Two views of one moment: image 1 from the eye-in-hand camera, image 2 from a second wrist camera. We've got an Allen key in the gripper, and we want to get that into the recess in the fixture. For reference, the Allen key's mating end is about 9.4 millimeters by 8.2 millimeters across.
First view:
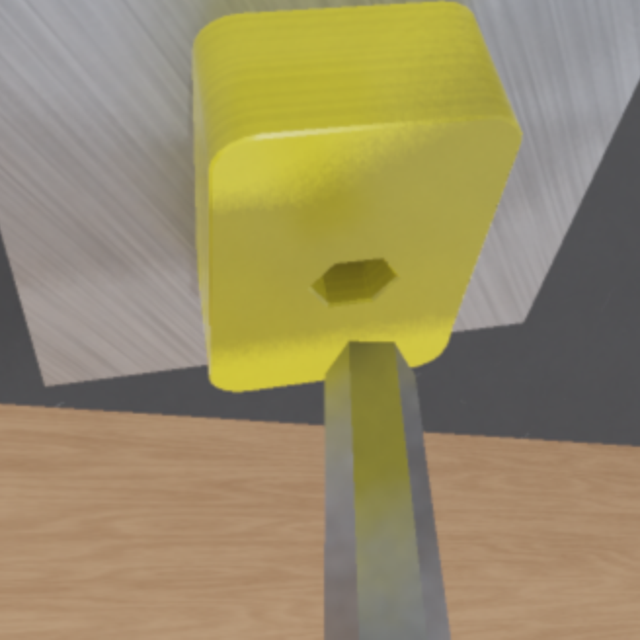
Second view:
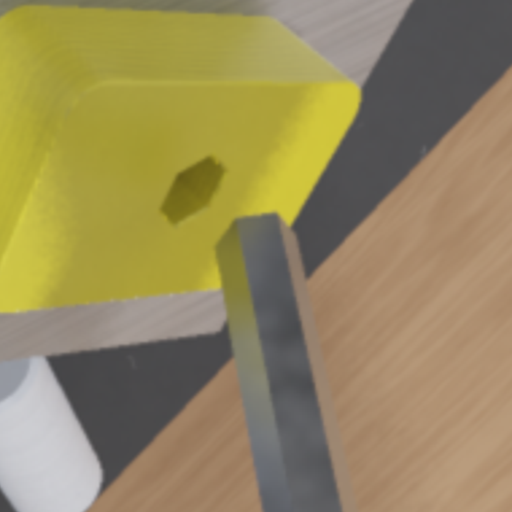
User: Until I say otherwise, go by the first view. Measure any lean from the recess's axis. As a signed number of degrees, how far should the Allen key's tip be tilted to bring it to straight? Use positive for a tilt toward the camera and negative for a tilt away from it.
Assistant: +29°

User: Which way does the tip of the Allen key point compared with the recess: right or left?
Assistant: Right

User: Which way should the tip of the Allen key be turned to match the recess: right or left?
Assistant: Left

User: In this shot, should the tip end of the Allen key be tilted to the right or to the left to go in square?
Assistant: It should be tilted to the left.

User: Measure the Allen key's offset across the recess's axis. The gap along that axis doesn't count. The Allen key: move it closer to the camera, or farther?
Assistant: Closer

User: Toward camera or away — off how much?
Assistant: 2.0 mm away from the camera.

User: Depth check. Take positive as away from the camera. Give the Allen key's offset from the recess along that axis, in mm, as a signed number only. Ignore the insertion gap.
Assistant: +2.0
